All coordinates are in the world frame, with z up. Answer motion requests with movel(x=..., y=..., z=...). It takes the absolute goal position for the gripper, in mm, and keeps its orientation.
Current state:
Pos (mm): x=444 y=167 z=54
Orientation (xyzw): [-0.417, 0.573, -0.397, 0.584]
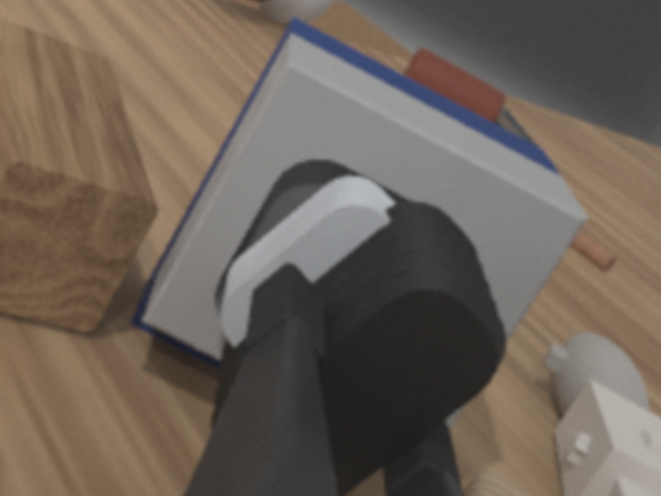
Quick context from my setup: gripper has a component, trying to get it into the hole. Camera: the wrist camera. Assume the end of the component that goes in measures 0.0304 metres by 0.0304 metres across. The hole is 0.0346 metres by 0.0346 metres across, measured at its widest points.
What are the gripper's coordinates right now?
x=444 y=167 z=54
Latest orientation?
[-0.417, 0.573, -0.397, 0.584]
